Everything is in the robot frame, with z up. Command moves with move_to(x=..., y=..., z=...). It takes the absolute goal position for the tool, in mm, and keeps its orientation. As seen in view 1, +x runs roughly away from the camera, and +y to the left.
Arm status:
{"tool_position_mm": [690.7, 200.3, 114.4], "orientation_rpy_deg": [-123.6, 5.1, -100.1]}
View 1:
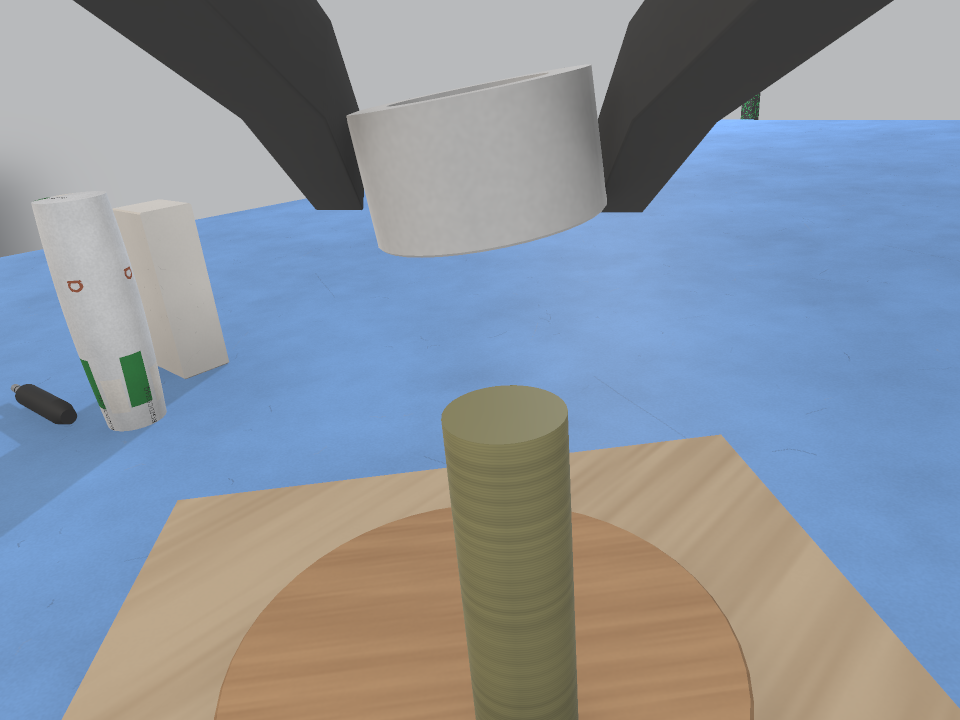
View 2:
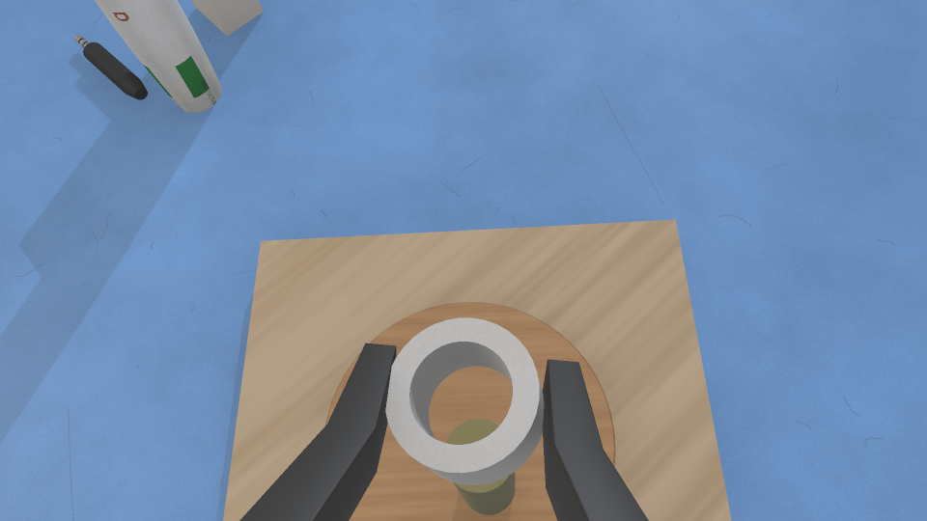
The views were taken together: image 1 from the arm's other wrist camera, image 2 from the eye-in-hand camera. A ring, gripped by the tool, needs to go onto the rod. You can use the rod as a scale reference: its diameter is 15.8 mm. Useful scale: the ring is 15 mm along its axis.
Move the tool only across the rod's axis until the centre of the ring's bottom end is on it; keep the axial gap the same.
move_to(x=686.5, y=201.2, z=114.4)
